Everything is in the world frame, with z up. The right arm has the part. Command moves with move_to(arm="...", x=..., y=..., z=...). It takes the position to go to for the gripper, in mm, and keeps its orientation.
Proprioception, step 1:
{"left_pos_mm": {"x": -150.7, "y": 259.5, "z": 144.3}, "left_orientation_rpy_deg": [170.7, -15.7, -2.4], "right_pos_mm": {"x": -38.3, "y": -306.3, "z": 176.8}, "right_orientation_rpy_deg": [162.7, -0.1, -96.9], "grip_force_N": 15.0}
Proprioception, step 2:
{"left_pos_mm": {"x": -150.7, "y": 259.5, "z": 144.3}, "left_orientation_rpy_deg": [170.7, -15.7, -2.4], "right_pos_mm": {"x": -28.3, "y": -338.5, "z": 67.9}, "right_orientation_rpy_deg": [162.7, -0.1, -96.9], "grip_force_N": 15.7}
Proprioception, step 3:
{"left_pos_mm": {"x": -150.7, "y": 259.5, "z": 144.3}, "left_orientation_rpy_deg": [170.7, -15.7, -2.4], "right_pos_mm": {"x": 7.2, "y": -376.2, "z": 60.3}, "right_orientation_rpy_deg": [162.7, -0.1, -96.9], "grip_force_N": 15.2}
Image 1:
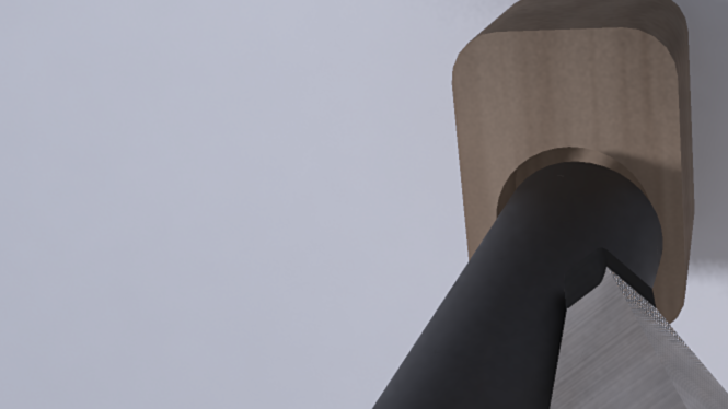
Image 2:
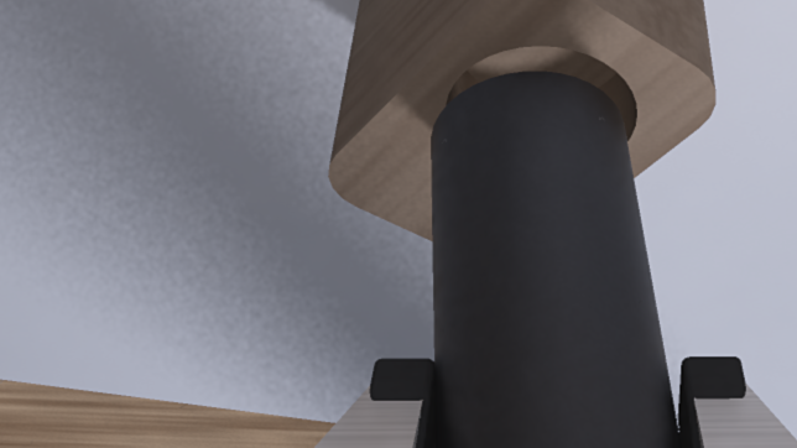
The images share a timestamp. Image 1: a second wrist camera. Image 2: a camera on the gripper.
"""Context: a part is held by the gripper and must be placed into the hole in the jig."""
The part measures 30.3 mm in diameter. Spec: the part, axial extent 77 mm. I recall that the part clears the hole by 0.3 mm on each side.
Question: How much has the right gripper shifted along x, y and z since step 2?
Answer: {"x": 35.5, "y": -37.7, "z": -7.6}

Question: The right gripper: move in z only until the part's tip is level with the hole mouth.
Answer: move_to(arm="right", x=7.2, y=-376.2, z=53.5)
